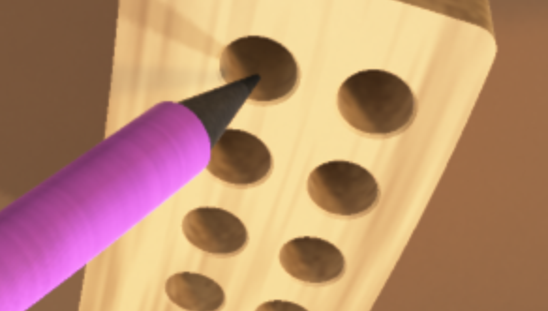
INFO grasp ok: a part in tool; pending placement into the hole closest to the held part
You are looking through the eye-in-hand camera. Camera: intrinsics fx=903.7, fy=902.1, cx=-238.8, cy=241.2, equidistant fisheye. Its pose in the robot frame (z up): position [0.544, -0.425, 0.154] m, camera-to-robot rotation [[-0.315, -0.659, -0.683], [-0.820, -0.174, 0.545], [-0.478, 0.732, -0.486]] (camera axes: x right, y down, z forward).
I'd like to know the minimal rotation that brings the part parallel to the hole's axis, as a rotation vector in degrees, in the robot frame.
[24, -10, 0]

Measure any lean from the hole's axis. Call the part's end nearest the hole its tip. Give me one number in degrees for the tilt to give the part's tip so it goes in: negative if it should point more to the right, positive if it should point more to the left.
+25°

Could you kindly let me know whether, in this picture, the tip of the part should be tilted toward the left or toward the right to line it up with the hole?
The tip should be tilted toward the left.

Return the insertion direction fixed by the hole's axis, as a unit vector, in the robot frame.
[0.00, 0.00, -1.00]

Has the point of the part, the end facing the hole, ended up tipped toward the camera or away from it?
Away from it

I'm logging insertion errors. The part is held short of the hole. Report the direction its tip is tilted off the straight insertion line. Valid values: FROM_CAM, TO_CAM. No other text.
FROM_CAM
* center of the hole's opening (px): [257, 71]
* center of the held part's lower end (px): [257, 77]
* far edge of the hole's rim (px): [252, 102]
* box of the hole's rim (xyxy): [218, 37, 297, 103]
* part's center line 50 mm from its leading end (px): [43, 237]
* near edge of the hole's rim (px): [263, 38]
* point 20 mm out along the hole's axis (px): [240, 162]
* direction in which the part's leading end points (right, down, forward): [0.81, -0.48, 0.33]
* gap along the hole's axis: 0.4 mm
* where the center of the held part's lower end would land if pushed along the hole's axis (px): [257, 75]
